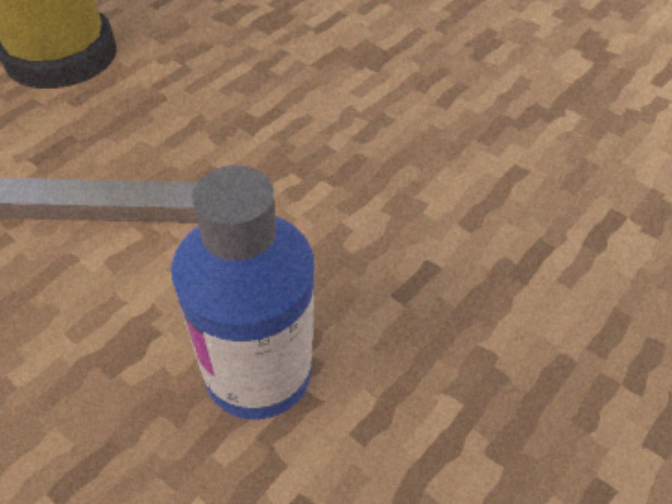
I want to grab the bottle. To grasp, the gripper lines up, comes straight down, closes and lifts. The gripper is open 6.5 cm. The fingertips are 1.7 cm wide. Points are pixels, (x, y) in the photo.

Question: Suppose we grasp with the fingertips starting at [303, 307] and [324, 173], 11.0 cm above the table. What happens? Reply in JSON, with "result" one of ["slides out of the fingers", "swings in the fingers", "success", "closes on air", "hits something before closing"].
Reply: {"result": "closes on air"}
